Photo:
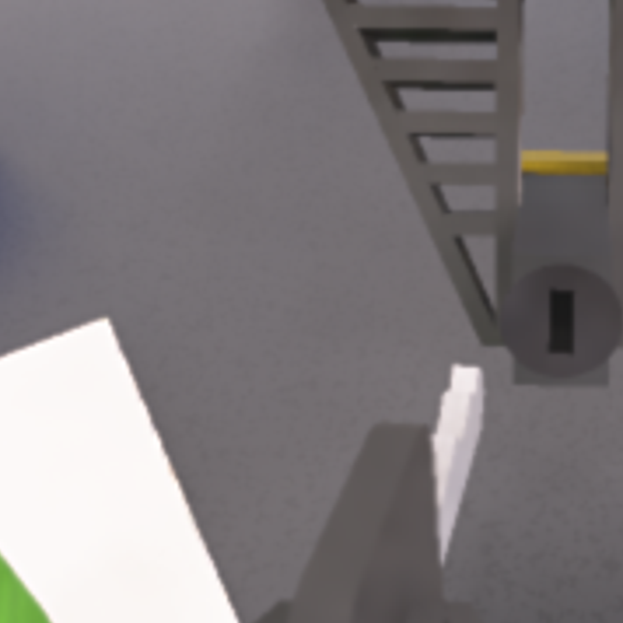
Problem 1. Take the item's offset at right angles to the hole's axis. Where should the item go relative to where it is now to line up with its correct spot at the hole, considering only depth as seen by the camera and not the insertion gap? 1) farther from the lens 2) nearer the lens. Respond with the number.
2
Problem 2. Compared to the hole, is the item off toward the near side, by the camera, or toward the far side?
Toward the far side, 4.5 mm.
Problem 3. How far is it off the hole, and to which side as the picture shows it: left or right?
8.6 mm to the left
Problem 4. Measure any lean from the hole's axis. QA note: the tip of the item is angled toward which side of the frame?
Right
